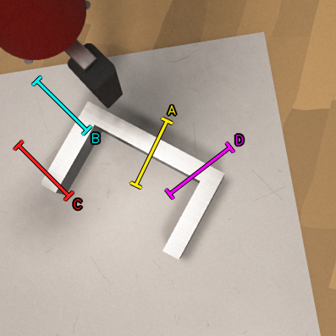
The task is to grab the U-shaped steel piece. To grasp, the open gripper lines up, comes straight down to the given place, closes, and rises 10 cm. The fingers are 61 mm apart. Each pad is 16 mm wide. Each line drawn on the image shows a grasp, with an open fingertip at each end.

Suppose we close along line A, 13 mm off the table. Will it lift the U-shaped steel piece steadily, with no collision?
Yes
